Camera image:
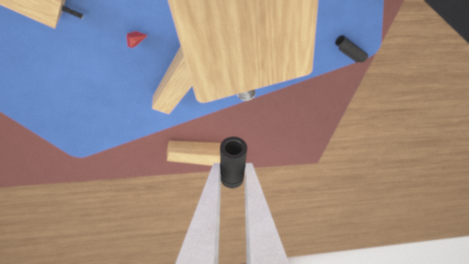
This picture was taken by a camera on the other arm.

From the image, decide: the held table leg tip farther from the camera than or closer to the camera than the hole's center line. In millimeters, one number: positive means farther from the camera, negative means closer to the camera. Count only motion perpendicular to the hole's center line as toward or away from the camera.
1.1

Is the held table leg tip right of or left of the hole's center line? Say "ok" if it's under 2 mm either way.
Right

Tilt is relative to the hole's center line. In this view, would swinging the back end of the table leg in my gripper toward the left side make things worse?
Yes

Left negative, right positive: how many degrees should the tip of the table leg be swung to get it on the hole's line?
-8.2°

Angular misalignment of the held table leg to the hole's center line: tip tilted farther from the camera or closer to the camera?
Farther

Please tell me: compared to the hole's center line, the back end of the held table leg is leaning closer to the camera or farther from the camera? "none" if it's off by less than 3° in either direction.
Closer
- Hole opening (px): (233, 147)
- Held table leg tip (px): (246, 94)
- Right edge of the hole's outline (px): (242, 147)
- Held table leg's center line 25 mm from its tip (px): (238, 26)
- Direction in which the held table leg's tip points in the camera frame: [0.12, 0.56, 0.82]

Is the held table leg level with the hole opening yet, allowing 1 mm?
No
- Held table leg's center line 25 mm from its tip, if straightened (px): (252, 21)
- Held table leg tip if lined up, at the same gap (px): (236, 95)
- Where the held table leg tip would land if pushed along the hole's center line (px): (241, 145)
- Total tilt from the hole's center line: 10.1°
